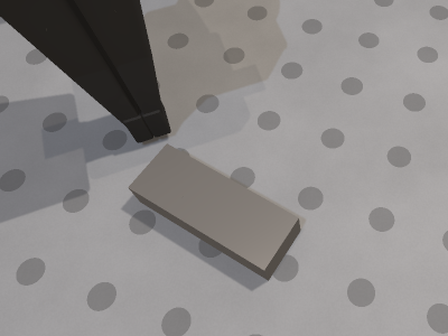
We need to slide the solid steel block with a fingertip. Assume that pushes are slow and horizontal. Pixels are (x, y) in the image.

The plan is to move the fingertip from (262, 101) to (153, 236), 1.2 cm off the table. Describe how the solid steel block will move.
It slides, and turns counterclockwise by about 60° (seen from above).
